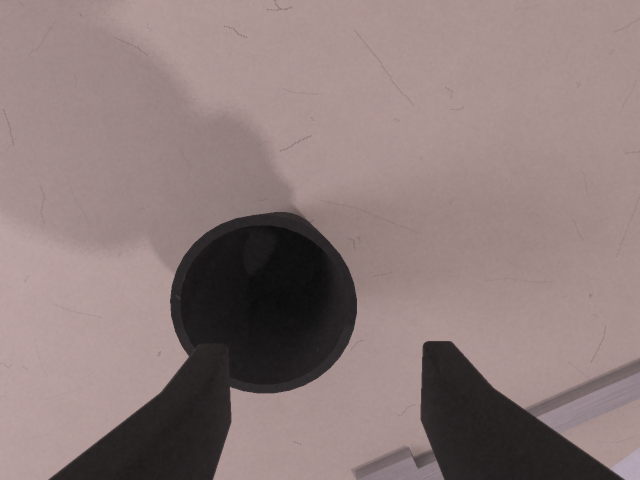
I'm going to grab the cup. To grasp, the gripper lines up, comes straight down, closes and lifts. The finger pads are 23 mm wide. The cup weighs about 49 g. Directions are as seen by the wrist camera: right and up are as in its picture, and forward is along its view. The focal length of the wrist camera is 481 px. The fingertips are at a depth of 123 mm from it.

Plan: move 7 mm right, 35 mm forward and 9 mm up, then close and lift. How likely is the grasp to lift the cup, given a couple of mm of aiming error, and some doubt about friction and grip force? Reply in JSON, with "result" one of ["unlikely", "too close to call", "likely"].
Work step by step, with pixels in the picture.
Open fingertips: (270, 326) and (419, 324)
Their height above the table: 95 mm
Way in: clear.
Between the pads: nothing. They close 10 mm short of it.
Answer: {"result": "unlikely"}

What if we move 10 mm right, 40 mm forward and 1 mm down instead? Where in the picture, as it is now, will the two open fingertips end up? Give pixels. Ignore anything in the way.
(280, 354) and (425, 352)

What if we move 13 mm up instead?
(230, 334) and (421, 332)

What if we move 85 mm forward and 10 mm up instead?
(266, 301) and (380, 300)
